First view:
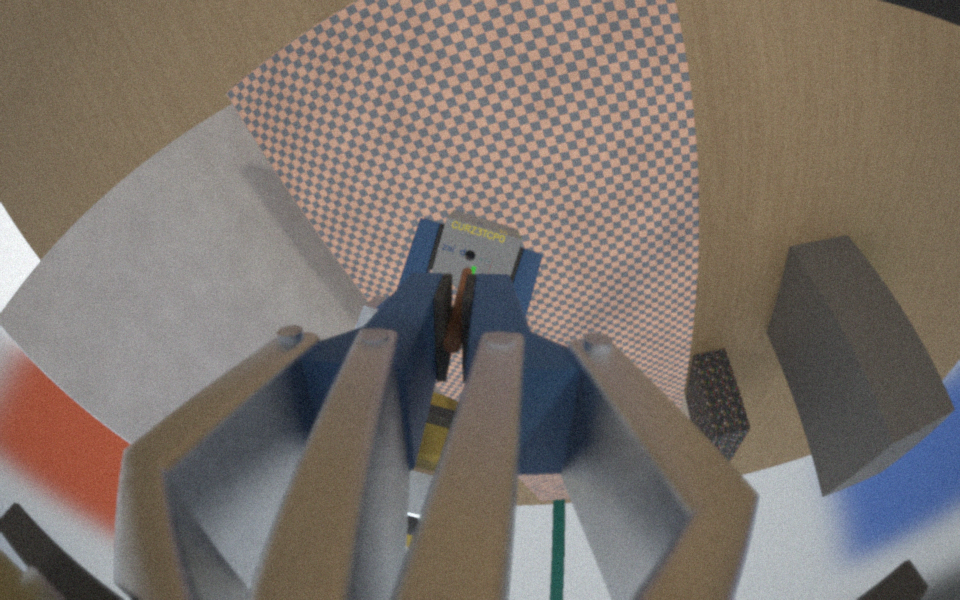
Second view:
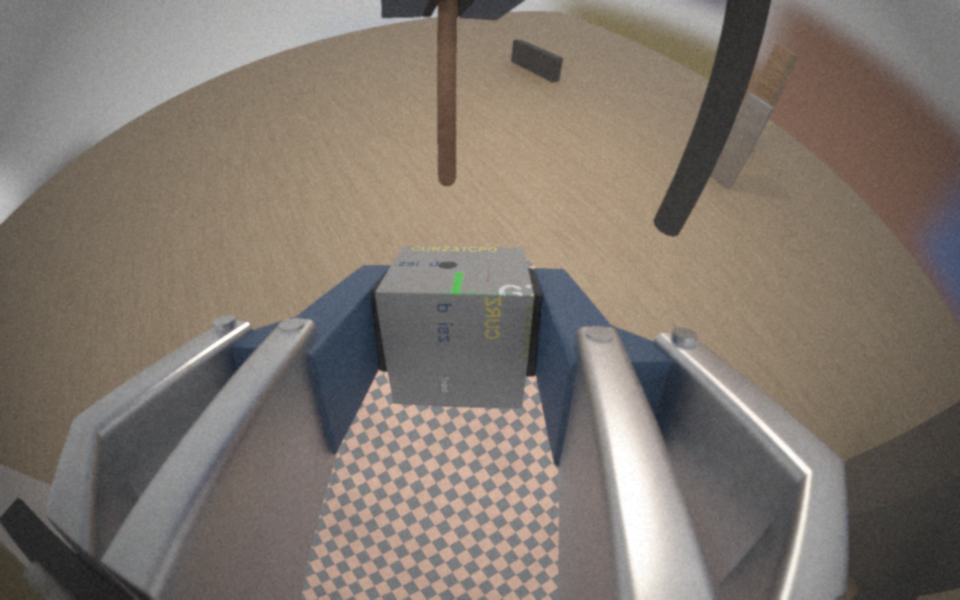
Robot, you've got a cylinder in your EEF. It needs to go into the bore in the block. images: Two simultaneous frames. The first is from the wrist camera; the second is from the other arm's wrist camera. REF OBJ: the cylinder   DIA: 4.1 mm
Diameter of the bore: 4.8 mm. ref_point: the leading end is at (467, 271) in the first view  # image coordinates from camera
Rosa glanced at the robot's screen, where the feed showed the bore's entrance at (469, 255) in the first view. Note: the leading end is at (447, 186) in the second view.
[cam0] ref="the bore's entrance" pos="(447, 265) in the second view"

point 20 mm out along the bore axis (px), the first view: (467, 266)
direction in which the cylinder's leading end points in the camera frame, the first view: [0.01, -0.34, 0.94]
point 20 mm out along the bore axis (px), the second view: (445, 184)
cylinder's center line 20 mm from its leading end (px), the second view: (446, 96)
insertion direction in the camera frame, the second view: [-0.02, 0.87, 0.49]
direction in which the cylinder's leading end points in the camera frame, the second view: [-0.02, 0.87, 0.49]
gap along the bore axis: 19.9 mm
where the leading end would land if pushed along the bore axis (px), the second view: (448, 267)
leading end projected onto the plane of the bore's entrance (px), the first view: (469, 259)
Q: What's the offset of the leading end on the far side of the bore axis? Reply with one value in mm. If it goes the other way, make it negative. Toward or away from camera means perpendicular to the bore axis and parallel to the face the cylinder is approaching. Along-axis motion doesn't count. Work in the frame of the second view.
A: -1.8
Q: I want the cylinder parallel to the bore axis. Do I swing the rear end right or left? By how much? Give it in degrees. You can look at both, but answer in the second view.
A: 0°
